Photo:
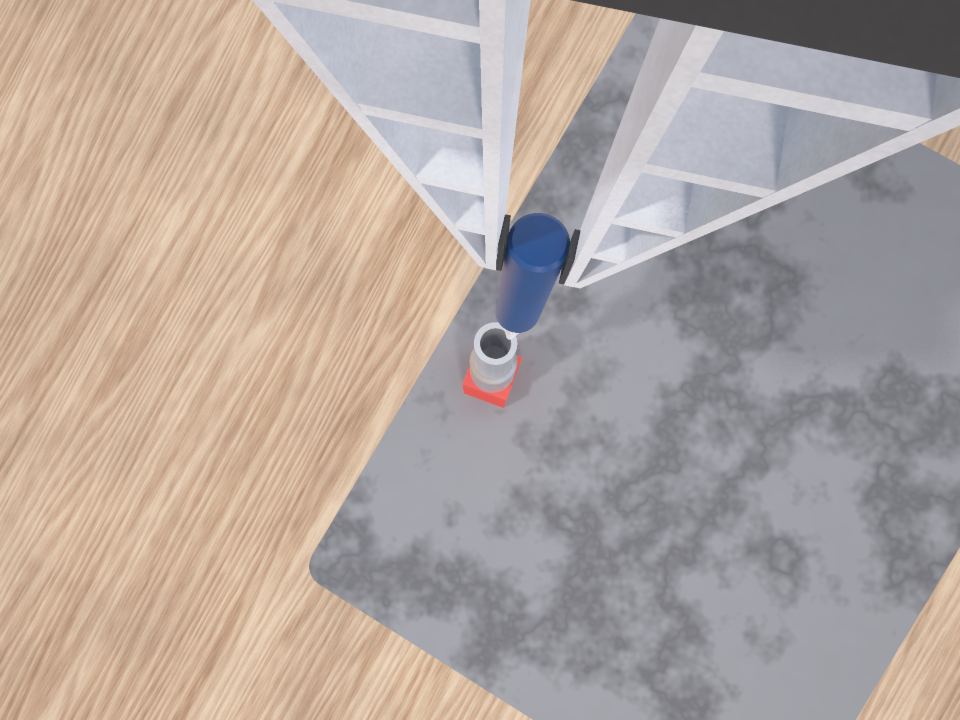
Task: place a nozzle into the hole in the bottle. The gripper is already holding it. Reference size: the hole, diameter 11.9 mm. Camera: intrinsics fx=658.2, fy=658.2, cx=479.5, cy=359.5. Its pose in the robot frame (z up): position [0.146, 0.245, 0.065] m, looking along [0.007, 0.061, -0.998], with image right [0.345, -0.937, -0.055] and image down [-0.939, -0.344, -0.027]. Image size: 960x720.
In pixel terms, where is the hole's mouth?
(495, 343)
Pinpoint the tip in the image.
(509, 336)
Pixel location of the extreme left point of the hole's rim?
(480, 343)
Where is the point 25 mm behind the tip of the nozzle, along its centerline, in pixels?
(514, 319)
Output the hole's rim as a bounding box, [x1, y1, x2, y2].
[480, 328, 511, 358]
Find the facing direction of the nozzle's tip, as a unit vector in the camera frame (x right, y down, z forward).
[-0.02, 0.19, 0.98]
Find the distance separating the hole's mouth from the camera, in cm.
24.9 cm
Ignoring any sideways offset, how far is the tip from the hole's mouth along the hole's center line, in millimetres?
Unclear from nearly end-on: about 5 to 31 mm. A look from the side would settle it.
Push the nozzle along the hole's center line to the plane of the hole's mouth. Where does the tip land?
(508, 342)
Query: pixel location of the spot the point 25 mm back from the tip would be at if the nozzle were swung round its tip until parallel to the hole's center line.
(512, 320)
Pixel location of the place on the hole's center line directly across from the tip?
(496, 337)
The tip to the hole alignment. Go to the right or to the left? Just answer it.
Left
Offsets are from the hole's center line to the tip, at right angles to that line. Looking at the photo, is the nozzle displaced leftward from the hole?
No
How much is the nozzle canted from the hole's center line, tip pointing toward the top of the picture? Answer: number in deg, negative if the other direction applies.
-1
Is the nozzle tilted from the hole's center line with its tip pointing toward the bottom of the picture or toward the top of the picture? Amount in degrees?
1° down
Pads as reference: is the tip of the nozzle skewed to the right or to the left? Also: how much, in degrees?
1° left
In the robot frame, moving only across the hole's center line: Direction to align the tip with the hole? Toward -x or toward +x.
-x
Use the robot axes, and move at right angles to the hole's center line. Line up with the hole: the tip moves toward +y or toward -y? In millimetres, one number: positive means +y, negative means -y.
4.4
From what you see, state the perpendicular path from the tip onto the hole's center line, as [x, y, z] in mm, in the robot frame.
[-2.0, 4.4, 0.3]
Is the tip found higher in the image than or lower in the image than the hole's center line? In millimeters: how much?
0.4 mm higher
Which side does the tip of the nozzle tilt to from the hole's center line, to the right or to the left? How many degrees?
1° left
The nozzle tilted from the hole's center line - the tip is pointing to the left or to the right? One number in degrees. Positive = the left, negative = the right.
1
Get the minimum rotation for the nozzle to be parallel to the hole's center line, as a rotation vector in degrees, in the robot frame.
[-1, -1, 0]
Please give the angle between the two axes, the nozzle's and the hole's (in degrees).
2
